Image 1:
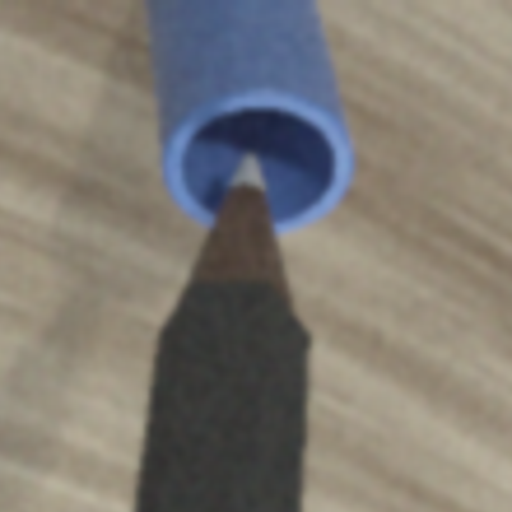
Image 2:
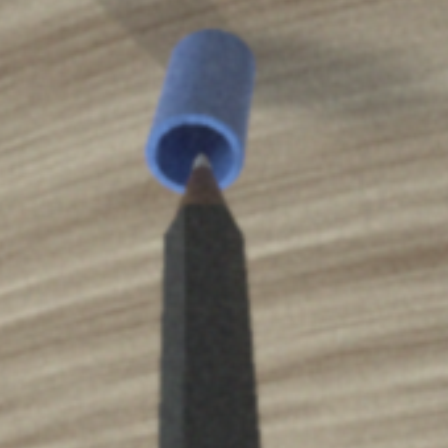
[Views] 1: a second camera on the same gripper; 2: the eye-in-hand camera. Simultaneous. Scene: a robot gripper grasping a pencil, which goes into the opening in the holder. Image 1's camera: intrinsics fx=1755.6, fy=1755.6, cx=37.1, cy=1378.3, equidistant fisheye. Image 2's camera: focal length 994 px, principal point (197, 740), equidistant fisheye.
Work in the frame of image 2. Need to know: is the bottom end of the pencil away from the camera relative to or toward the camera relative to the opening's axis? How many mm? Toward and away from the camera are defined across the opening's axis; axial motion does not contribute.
0 mm
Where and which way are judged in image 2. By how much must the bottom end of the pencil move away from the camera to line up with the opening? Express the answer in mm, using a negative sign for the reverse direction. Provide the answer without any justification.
0
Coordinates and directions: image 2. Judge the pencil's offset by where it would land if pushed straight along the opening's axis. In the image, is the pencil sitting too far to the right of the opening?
Yes
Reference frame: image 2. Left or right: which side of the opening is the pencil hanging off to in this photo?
right
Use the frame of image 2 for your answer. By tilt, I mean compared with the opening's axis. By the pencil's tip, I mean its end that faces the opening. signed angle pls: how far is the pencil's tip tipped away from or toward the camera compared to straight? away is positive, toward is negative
+6°
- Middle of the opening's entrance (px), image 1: (258, 167)
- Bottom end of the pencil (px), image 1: (249, 160)
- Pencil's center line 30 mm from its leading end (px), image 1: (229, 383)
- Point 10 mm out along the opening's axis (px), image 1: (269, 237)
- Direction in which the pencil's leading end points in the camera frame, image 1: [0.12, -0.94, 0.31]
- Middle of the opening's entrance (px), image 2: (194, 156)
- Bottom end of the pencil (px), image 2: (201, 157)
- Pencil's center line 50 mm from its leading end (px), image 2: (207, 346)
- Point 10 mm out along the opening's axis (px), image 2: (187, 190)
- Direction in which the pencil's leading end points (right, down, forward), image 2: [-0.01, -0.86, 0.51]
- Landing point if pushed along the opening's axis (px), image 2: (201, 156)
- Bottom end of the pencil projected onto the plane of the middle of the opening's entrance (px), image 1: (249, 158)
